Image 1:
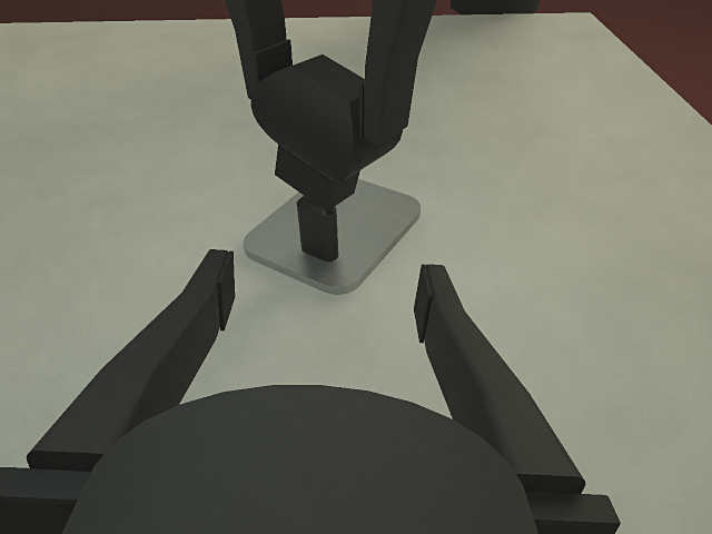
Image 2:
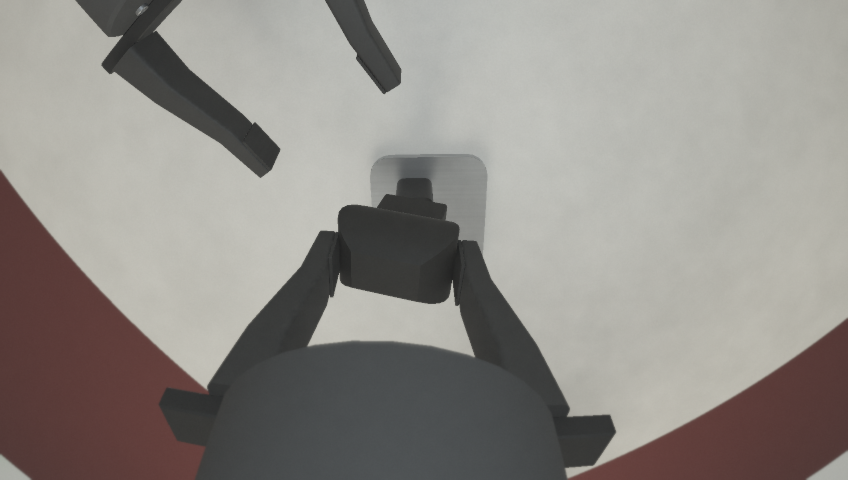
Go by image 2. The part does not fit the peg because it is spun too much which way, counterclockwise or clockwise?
clockwise
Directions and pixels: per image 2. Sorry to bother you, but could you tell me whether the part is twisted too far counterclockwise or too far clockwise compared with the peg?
Clockwise
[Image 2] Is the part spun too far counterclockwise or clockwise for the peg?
Clockwise
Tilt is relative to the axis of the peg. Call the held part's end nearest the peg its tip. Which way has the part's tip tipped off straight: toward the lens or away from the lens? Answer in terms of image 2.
Toward the lens, by 3°.
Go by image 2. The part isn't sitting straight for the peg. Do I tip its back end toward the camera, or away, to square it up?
Toward
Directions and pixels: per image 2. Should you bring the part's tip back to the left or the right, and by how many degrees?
The left, 13°
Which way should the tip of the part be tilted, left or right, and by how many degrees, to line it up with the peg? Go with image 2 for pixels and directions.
Left, 13 degrees
